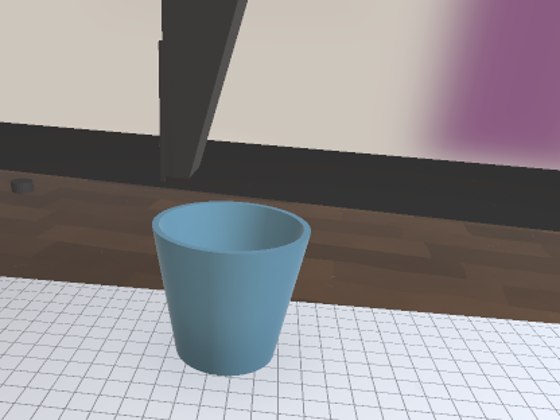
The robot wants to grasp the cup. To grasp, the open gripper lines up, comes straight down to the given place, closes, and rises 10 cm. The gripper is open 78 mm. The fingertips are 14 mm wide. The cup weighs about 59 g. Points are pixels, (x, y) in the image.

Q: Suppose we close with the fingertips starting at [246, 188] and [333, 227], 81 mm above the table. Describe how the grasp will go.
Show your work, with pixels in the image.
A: Way in: clear.
Between the pads: nothing. They close 5 mm short of it.
Answer: The fingers miss it, and close on air.
